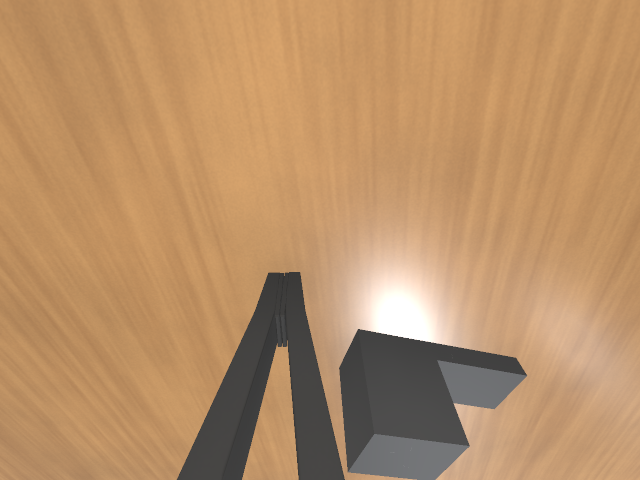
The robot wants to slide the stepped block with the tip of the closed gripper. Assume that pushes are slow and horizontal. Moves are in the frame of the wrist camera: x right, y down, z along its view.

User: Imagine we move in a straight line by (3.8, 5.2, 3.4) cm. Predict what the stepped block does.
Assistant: It slides, and turns counterclockwise by about 30° (seen from above).

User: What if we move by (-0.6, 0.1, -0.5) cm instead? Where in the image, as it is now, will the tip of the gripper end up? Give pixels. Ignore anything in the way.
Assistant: (265, 292)

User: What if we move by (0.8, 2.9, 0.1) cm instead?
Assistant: (308, 367)
